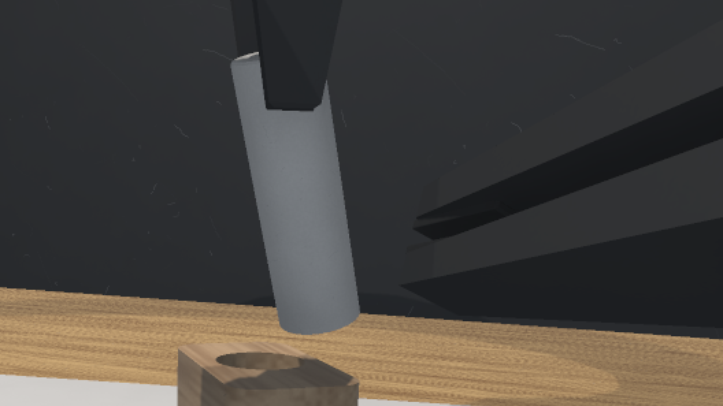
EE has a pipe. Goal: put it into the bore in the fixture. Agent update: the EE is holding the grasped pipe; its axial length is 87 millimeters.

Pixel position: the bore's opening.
(260, 360)
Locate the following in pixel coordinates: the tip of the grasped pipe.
(319, 316)
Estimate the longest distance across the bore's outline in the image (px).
90
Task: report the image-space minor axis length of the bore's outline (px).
17
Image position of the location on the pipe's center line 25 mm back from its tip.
(307, 248)
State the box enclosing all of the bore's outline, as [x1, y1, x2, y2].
[215, 352, 305, 369]
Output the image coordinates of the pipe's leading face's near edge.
(322, 333)
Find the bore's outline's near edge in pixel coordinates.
(258, 369)
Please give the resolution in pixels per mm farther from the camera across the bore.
0.6
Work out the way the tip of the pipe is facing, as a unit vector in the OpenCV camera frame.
[0.19, 0.89, 0.41]
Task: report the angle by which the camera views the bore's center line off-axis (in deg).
79
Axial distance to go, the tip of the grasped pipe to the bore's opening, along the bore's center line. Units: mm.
15.9 mm
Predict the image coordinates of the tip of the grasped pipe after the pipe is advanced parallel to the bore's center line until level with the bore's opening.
(317, 362)
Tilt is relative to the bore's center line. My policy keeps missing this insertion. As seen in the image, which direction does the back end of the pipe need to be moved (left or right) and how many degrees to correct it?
Right, 11 degrees
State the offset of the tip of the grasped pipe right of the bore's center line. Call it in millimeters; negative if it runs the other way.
+19.6
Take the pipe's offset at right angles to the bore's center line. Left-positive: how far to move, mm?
19.6 mm
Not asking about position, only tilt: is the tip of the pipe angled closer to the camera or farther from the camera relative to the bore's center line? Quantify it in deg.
16 degrees farther
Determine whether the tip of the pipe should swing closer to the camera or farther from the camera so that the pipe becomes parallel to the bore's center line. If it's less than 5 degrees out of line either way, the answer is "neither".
closer
